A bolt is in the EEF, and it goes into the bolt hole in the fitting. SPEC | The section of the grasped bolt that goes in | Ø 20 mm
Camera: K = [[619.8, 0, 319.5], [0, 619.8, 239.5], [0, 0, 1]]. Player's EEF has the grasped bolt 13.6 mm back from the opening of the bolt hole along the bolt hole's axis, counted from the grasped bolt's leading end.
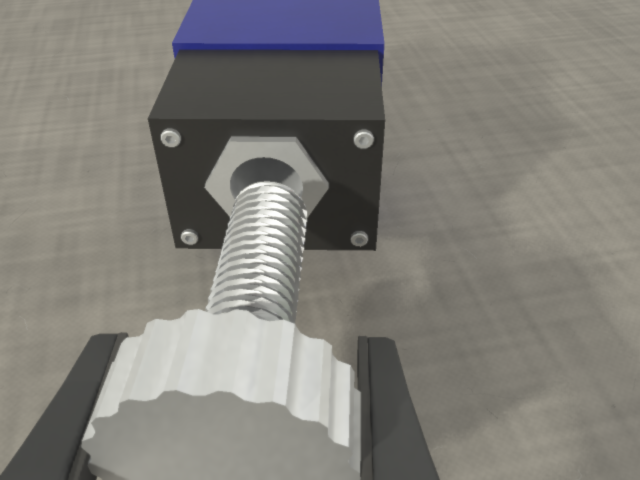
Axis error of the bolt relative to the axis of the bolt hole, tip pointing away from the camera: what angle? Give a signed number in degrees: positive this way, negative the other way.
0
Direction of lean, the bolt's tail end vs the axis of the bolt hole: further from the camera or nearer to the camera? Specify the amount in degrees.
0 deg
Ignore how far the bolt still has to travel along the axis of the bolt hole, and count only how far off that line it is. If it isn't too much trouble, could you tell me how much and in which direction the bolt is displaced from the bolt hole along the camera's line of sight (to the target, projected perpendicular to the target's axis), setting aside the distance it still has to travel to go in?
3 mm toward the camera
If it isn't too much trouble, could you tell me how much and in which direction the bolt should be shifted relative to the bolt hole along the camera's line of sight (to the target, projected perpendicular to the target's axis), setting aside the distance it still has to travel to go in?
3 mm away from the camera
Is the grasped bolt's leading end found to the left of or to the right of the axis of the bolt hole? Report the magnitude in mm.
Right, 2 mm
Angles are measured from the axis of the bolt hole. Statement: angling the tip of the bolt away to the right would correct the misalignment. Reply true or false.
false
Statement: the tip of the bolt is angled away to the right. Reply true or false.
true
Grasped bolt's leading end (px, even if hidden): (270, 210)
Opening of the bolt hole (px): (266, 187)
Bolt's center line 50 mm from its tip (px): (242, 361)
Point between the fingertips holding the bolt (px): (244, 344)
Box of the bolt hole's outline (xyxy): [229, 157, 302, 216]
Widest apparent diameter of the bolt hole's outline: 73 px
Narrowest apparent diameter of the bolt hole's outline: 58 px
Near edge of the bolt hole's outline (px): (270, 157)
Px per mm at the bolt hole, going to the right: 3.5
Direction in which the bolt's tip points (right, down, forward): [0.05, -0.65, 0.76]
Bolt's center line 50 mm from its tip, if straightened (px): (249, 362)
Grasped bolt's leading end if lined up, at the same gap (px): (261, 218)
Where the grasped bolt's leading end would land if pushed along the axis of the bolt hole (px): (274, 180)
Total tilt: 2 deg
